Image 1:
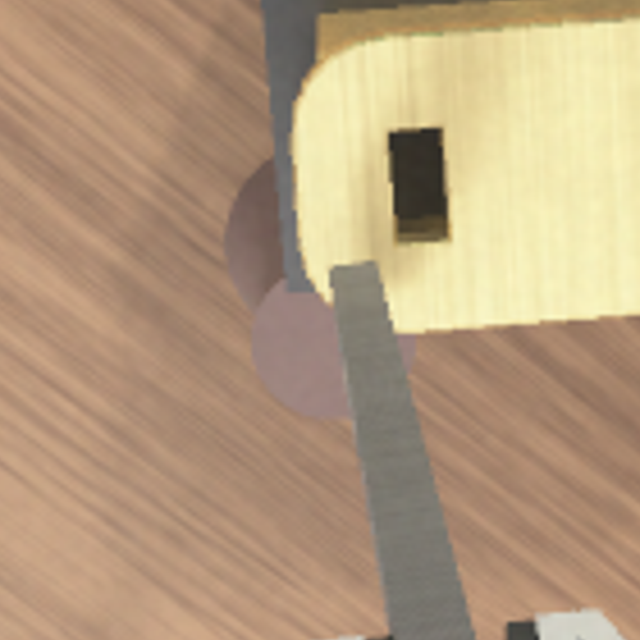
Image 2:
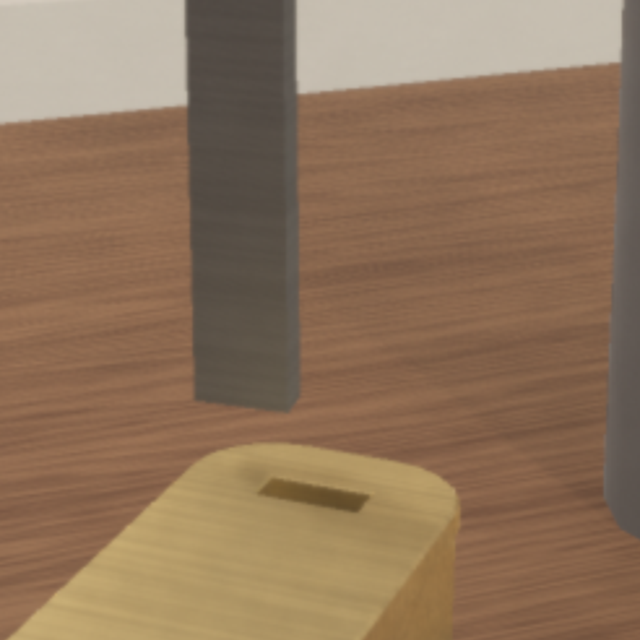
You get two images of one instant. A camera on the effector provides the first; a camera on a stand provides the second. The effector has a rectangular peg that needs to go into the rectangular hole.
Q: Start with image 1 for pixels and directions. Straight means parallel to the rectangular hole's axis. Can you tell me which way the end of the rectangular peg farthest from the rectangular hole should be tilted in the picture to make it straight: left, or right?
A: Left
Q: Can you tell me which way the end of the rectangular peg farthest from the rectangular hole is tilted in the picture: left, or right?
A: Right
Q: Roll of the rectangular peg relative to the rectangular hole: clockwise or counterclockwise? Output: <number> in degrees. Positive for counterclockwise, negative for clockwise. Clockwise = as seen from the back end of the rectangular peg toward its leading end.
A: 3
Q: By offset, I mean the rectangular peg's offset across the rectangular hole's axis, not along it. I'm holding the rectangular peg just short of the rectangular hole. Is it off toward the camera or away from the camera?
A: It's off away from the camera.
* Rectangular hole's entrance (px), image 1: (419, 187)
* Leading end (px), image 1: (359, 317)
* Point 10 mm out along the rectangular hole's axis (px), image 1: (424, 216)
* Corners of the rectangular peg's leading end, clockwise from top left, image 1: (327, 267), (376, 259), (391, 367), (342, 374)
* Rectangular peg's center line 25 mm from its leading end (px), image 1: (381, 419)
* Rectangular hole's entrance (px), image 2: (313, 493)
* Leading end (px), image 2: (247, 398)
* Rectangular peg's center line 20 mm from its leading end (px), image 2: (244, 238)
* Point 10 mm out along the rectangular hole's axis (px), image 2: (314, 410)
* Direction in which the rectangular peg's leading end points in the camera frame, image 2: [0.03, 0.96, 0.27]
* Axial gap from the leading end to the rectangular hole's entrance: 7.0 mm
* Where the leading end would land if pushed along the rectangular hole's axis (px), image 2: (246, 454)
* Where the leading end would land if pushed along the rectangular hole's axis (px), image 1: (358, 293)
